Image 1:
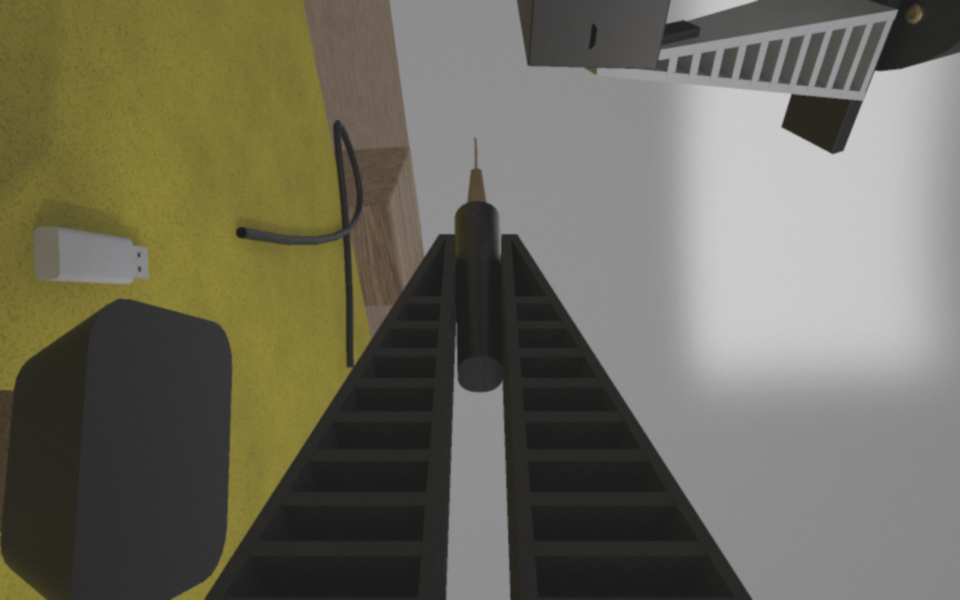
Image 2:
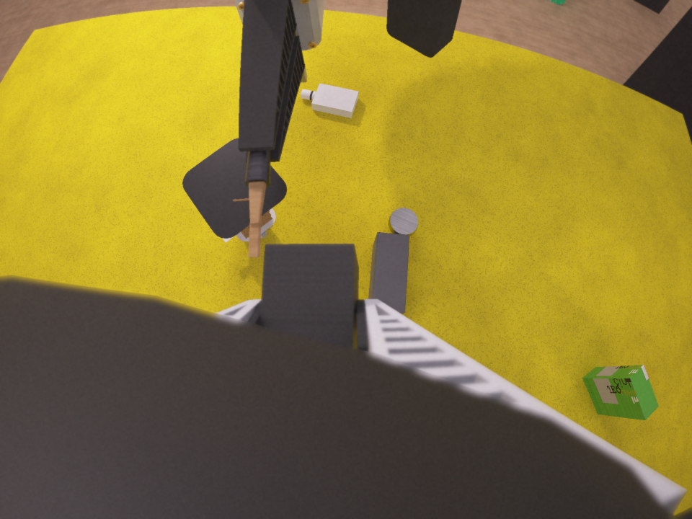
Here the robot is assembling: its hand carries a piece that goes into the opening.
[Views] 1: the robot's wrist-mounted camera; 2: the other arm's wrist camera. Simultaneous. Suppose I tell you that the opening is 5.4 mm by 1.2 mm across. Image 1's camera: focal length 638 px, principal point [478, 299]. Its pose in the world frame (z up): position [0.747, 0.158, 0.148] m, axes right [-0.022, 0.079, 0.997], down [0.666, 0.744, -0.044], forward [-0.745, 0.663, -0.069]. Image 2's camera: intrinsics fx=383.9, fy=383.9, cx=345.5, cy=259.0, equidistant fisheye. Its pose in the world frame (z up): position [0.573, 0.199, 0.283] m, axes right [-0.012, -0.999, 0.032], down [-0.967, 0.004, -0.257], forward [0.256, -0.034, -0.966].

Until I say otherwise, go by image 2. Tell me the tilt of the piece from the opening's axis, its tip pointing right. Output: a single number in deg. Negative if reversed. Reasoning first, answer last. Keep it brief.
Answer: Tip at [253, 257]
30 mm back along its center line: [257, 186]
If it were straight, that would be at [260, 187]
The difference has a component of 2.8 px left
At about 2.38 px/mm, that's 2.8 / 2.38 = 1.2 mm
Its tail end leans asin(1.2 / 30) = 2° that way, so its tip points right
=> +2
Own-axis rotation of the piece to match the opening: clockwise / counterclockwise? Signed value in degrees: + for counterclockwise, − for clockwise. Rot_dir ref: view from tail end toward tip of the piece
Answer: -2
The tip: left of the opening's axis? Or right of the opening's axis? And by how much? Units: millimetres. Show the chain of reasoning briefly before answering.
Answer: Tip at [253, 257], opening at [299, 256]
Gap along the axis ≈ 6.0 mm
Pushed straight in, it lands at [252, 272]
Its miss has a component of 44.8 px left
Scale that way ≈ 2.82 px/mm
Offset = 44.8 / 2.82 = 15.9 mm
=> 15.9 mm left
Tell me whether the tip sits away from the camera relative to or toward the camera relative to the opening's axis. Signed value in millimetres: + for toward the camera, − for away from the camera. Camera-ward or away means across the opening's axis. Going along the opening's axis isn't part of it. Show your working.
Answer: Image 2: tip at [253, 257], opening at [299, 256]
Image 1: tip at [475, 145], opening at [593, 36]
Let g be the gap along the axis, d the offset away from image 2's camera, and s the offset to the right in image 2
s ≈ -15.9 mm
In image 2 it looks -1.0 mm out along the axis: 0.97 g - 0.24 d - 0.02 s = -1.0
In image 1 it looks -33.4 mm across the axis (right is positive): -0.97 d + 0.26 s = -33.4
Solving: g = 6.1 mm, d = 30.2 mm
=> -30.2
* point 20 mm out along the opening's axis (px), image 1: [607, 70]
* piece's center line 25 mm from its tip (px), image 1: [476, 206]
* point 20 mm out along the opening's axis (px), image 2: [302, 197]
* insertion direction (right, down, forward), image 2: [-0.02, 0.97, -0.23]
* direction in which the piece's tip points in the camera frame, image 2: [0.02, 0.97, -0.22]
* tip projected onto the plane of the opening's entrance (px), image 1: [475, 134]
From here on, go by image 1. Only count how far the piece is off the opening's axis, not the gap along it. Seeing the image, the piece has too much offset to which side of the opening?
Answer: The left
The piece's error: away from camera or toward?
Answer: Away from the camera.
